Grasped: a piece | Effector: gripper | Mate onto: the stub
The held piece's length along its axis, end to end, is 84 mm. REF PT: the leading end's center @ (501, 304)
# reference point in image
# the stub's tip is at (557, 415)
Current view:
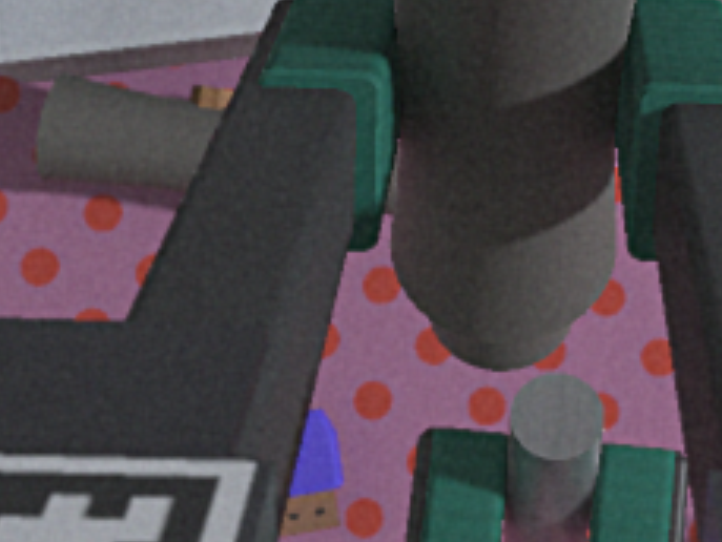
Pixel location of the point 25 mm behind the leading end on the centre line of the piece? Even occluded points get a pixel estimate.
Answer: (505, 197)
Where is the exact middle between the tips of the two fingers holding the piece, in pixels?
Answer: (511, 66)
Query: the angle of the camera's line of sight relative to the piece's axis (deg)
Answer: 27.6
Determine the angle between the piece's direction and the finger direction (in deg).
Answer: 54.2
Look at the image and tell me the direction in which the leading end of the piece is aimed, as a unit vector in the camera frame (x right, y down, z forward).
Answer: [-0.08, 0.61, 0.79]
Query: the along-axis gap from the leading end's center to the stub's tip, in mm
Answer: 30.1
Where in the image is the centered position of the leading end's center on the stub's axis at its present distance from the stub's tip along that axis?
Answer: (568, 301)
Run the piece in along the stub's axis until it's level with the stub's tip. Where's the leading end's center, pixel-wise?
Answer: (496, 418)
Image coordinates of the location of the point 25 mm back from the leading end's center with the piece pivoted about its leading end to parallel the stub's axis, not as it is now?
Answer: (506, 189)
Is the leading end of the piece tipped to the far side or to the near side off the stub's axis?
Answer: far side
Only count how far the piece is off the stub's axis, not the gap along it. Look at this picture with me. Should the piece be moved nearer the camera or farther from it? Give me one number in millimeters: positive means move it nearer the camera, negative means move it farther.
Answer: -1.0 mm
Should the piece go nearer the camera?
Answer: No
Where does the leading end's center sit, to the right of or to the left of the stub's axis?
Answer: left
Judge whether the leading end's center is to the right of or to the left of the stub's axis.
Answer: left
